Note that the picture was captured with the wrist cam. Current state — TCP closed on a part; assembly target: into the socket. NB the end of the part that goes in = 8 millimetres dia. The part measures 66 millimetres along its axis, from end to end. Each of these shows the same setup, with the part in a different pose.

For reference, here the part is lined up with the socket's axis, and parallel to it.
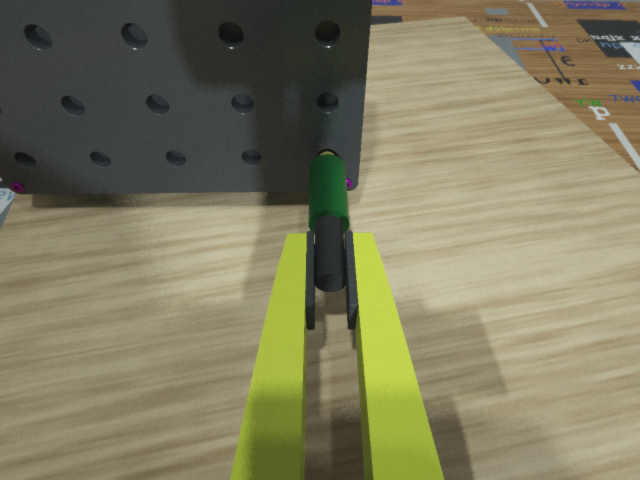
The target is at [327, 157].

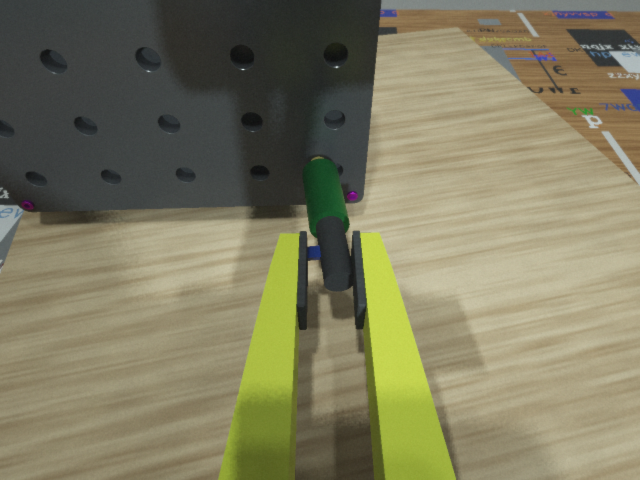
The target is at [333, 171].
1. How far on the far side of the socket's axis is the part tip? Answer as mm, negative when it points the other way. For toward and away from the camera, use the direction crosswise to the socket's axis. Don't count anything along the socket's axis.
-5

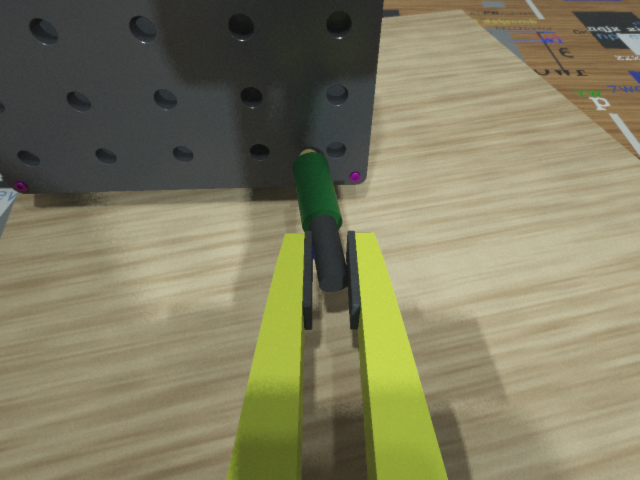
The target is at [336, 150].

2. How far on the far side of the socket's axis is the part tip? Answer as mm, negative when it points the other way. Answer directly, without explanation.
0

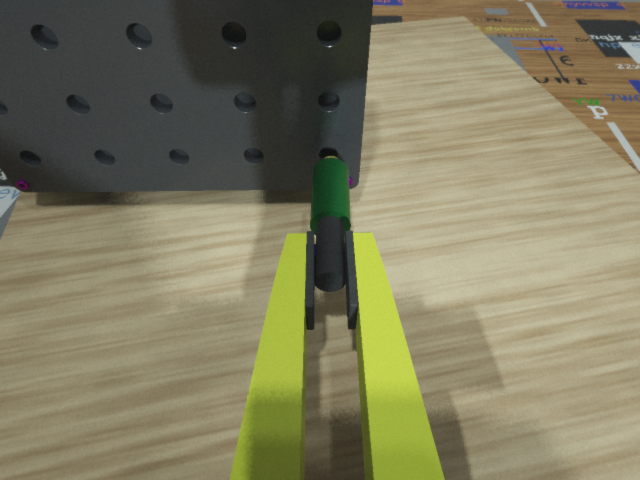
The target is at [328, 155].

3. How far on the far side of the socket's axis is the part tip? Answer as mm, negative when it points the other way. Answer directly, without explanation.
+1

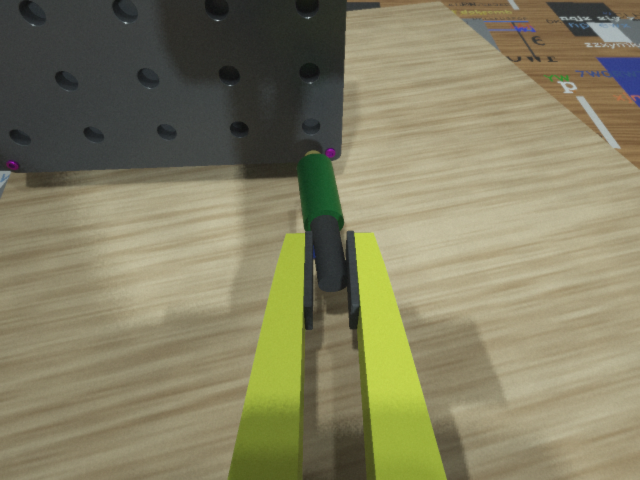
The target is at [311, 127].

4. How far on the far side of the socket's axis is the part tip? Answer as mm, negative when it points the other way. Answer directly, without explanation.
+2

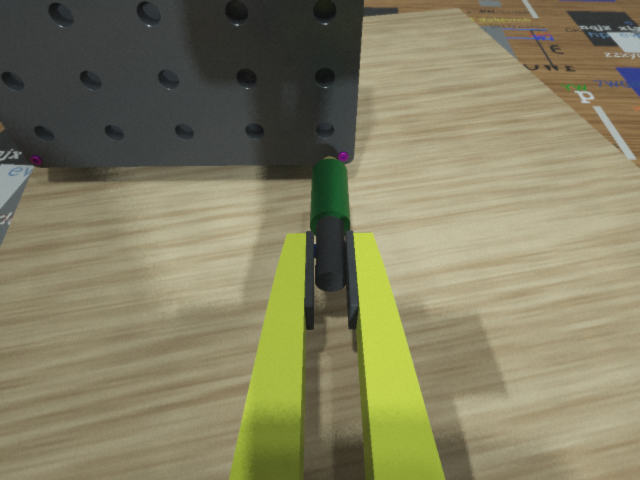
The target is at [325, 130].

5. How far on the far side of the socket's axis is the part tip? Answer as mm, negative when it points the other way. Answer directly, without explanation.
+2

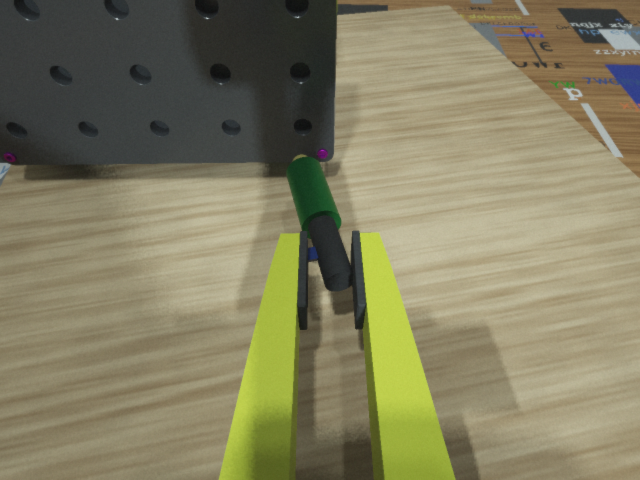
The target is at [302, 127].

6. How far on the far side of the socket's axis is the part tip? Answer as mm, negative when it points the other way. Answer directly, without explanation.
+4
